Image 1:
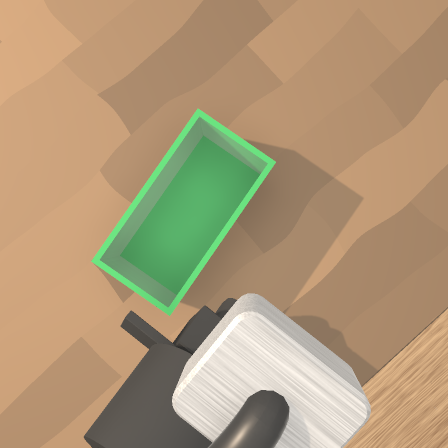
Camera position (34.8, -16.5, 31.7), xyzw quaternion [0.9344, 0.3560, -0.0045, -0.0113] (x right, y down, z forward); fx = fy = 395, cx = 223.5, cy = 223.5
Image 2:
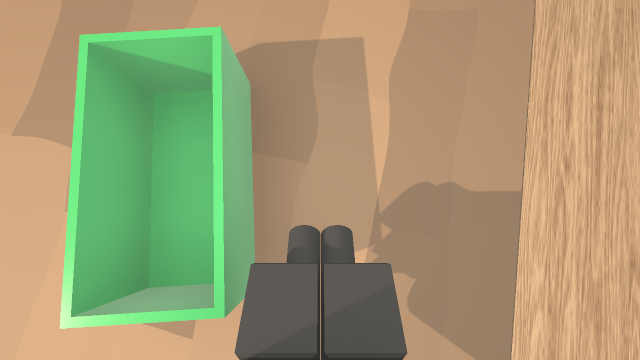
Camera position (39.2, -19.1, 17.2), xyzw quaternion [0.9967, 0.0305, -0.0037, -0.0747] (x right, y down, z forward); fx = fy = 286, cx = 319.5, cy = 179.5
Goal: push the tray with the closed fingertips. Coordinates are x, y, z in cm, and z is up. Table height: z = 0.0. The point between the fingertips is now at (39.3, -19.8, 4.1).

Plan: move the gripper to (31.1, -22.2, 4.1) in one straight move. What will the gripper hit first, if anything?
The tray

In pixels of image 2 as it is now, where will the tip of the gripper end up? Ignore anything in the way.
(131, 284)
